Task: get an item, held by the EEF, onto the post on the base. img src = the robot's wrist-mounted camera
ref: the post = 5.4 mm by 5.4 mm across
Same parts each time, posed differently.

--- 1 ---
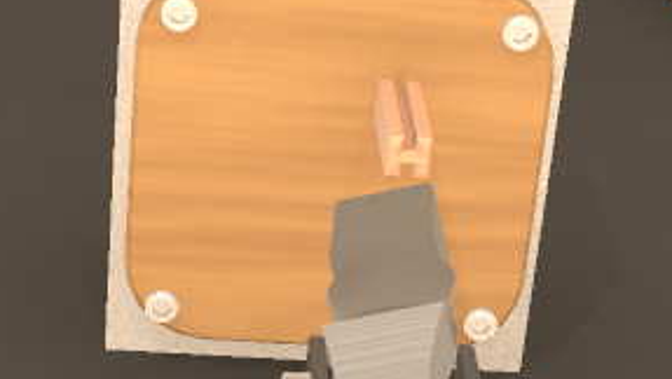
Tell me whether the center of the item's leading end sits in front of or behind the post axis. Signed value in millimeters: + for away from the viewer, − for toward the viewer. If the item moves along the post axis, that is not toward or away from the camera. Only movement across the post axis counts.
1.5
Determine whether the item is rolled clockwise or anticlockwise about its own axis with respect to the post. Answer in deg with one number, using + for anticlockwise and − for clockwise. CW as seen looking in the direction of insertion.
18
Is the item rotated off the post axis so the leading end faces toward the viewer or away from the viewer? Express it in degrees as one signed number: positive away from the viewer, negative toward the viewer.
5
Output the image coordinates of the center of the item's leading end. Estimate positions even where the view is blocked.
(393, 236)
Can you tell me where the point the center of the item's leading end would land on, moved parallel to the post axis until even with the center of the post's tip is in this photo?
(382, 177)
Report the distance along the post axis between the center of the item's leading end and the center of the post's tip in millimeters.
17.1 mm

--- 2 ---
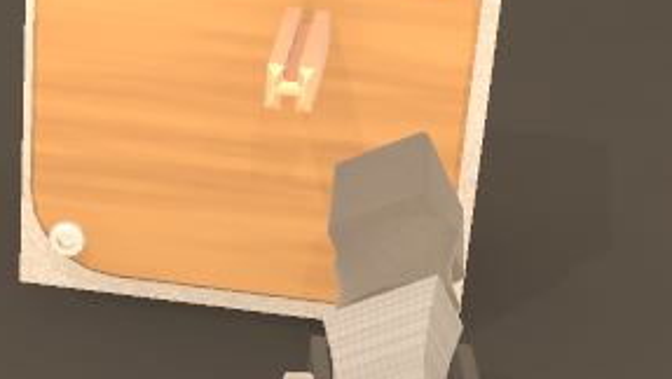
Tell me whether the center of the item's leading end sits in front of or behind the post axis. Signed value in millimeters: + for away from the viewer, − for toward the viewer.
8.2
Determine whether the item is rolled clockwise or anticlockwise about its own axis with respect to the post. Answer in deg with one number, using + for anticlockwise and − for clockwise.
29
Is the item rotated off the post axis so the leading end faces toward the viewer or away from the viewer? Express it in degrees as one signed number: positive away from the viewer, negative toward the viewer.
-2
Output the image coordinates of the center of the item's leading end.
(398, 188)
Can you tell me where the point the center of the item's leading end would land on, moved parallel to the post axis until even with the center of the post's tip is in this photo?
(399, 184)
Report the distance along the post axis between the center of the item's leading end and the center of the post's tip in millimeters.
1.1 mm
